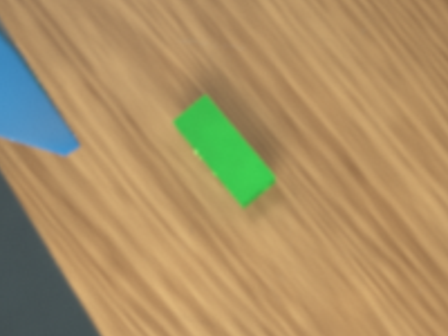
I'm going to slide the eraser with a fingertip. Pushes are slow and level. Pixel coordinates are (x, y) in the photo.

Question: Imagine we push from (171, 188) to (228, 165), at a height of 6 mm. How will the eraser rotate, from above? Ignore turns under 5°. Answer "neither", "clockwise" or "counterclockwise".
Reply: counterclockwise
